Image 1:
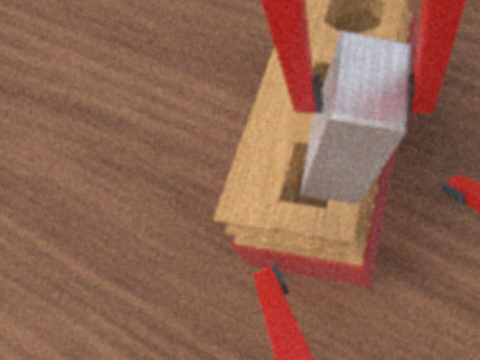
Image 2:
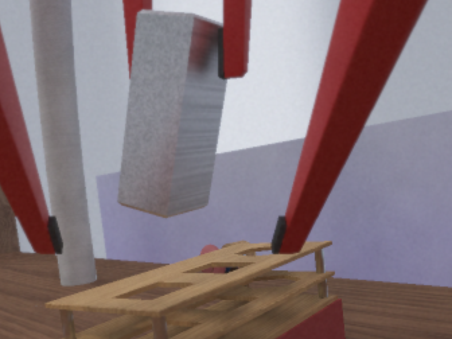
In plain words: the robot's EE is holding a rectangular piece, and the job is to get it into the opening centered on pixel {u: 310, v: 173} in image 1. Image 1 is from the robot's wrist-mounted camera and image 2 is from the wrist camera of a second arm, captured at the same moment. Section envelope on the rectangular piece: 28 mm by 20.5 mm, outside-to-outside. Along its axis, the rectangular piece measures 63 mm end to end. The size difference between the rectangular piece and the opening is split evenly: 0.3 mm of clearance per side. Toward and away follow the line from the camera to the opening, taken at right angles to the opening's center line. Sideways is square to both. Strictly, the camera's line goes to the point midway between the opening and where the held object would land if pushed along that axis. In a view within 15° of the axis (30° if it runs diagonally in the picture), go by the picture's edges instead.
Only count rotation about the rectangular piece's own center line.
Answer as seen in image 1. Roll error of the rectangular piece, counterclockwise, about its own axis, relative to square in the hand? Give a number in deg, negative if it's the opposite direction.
-5
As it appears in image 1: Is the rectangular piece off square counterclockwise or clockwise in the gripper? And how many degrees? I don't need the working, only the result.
Clockwise, 5 degrees
